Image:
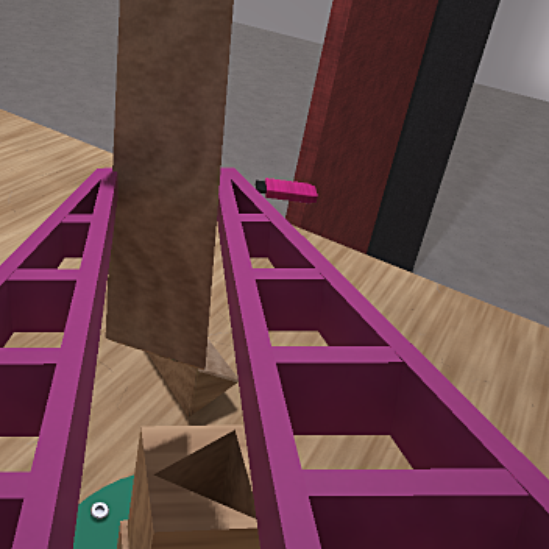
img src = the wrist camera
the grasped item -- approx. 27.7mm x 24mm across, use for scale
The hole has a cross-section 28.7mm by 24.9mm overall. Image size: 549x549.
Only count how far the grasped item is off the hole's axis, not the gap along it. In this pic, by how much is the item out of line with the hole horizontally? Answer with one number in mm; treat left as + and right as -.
+17.6 mm
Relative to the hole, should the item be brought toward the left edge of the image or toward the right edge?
It should be brought toward the right edge.
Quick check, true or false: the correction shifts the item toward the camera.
True
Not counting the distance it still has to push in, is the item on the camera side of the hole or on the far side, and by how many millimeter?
On the far side, 7.0 mm.
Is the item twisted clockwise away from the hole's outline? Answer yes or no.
Yes
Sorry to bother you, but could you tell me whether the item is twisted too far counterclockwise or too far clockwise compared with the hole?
Clockwise
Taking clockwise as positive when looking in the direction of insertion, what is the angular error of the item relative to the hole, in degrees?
7°
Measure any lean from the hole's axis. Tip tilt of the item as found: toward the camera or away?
As found, the tip is tilted 12° toward the camera.
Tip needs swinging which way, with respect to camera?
Away from the camera.
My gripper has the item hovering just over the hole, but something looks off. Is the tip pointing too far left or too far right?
Too far right.
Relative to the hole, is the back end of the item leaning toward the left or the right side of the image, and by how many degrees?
Toward the left side, 5 degrees
